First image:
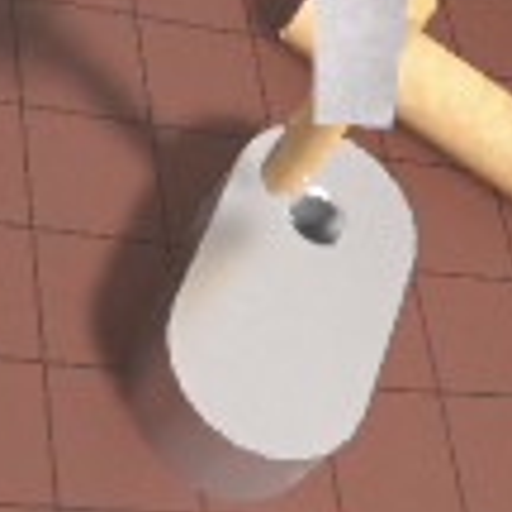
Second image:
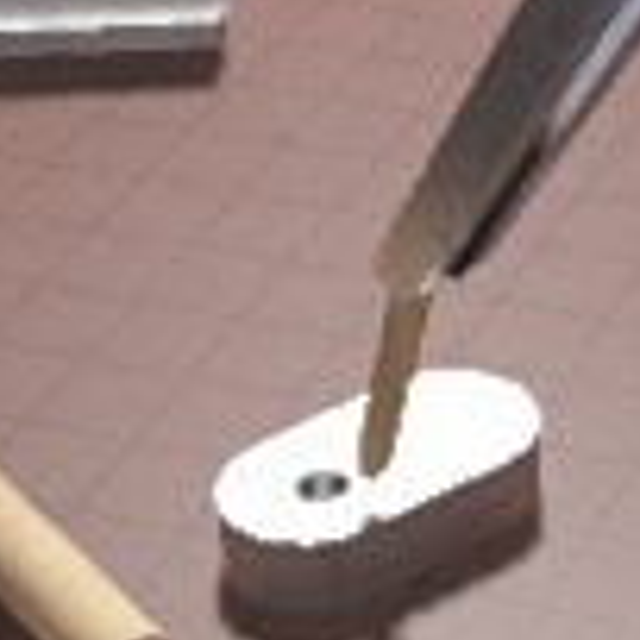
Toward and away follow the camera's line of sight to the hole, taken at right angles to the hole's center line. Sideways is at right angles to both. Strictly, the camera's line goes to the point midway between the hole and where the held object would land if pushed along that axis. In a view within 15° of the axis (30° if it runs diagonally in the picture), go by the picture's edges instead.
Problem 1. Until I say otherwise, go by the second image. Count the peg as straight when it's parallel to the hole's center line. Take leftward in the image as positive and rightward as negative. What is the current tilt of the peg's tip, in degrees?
14.0°
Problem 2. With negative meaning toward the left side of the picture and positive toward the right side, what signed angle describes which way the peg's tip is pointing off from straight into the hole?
-14.0°
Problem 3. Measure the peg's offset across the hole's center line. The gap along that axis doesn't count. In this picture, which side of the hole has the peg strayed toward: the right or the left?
It has strayed toward the right.
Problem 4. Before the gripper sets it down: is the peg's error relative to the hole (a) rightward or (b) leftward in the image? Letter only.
a
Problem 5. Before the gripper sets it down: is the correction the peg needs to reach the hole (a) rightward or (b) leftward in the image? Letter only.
b
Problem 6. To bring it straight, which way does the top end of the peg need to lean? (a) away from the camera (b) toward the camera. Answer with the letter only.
b
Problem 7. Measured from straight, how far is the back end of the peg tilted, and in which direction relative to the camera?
3.3°, away from the camera
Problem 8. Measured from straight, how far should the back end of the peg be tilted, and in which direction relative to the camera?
3.3°, toward the camera
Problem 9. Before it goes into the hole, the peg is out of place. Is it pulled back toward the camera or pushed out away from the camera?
Pulled back
